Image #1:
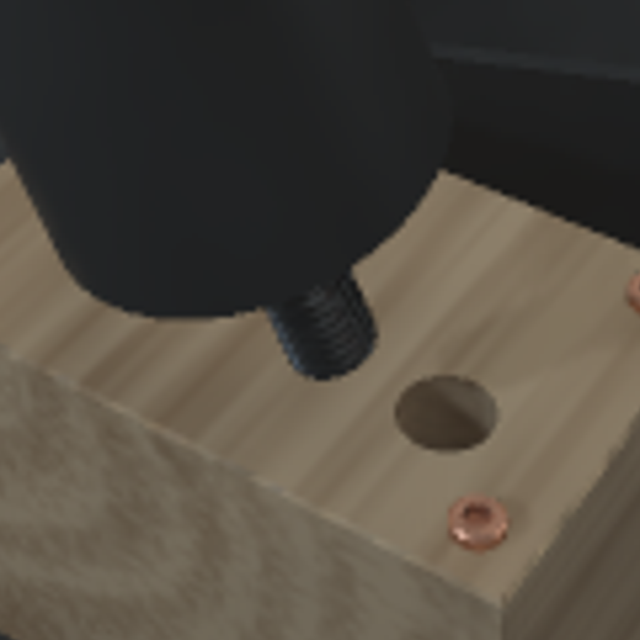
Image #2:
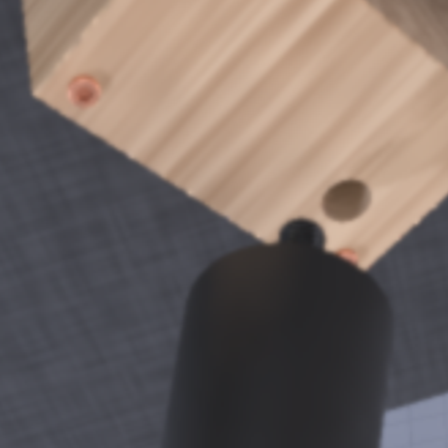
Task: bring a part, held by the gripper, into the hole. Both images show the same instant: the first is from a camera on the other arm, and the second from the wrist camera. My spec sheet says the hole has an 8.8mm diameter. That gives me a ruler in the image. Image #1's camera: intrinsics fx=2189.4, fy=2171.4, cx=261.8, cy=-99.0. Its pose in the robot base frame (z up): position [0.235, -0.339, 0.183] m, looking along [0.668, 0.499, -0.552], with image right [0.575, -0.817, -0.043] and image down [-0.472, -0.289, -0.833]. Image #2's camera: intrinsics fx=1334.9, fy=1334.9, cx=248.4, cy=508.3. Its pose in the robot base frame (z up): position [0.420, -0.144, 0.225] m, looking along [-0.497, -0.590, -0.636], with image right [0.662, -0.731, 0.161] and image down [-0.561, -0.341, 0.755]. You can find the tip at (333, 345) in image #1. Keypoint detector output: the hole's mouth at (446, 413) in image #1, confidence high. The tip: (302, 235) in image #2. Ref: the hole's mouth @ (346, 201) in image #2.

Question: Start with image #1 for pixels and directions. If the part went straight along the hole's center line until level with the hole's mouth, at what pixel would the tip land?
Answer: (336, 419)
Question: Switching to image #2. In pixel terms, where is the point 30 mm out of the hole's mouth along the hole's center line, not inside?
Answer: (386, 318)
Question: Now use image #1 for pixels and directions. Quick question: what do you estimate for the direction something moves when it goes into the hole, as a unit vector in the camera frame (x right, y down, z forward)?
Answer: [0.04, 0.83, 0.55]
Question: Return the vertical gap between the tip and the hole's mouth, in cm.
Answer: 0.89
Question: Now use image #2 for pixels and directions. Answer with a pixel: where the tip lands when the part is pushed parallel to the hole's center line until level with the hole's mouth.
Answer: (292, 202)
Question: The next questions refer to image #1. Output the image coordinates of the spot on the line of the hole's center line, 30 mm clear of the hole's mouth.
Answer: (447, 142)
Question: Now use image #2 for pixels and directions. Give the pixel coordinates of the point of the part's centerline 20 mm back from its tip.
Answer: (290, 317)
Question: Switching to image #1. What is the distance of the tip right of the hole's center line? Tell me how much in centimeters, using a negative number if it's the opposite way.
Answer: -0.93
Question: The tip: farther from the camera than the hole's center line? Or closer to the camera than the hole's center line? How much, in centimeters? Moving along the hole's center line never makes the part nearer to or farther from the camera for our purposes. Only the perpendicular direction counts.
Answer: 0.07 cm closer
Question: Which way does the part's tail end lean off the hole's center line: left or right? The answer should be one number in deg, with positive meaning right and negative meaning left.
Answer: -16.0
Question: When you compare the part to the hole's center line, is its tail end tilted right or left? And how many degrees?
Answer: 16.0° left
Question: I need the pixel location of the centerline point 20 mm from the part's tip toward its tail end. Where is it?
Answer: (256, 177)
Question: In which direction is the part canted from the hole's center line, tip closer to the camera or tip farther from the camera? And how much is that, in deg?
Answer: 2.9° farther
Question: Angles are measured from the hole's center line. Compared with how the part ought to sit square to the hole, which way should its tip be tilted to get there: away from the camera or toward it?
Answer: Toward it
